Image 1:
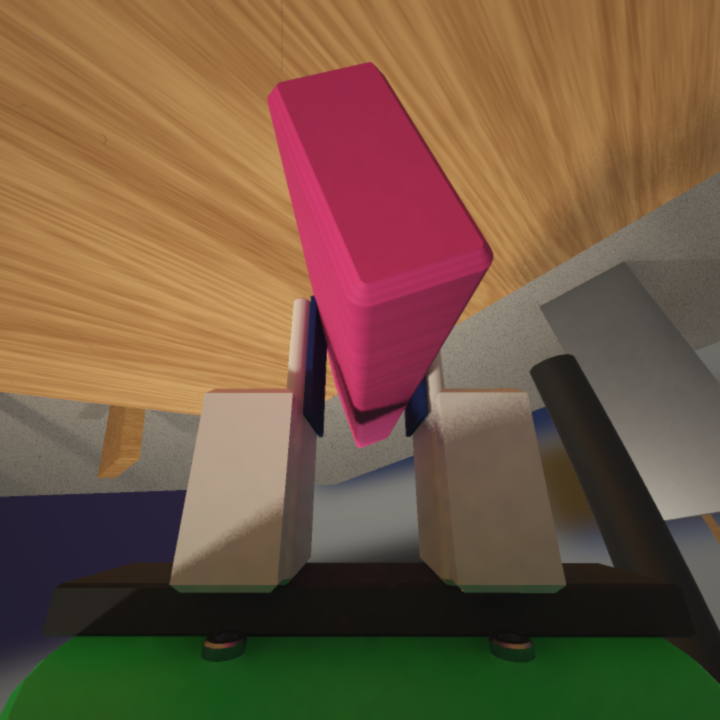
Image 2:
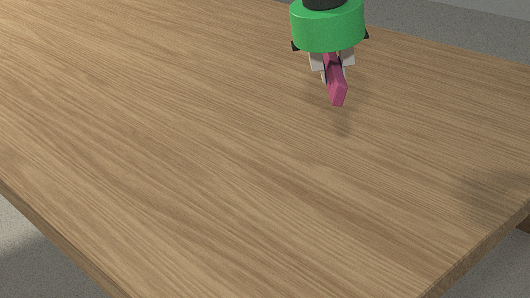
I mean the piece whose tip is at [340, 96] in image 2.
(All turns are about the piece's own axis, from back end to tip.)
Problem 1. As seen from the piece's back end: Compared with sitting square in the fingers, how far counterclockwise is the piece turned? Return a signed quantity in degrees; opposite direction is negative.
20.1
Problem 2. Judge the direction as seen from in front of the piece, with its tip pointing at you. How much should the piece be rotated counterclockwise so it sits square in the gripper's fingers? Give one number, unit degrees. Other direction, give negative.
20.1
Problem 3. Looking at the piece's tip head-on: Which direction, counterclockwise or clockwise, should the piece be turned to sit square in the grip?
counterclockwise
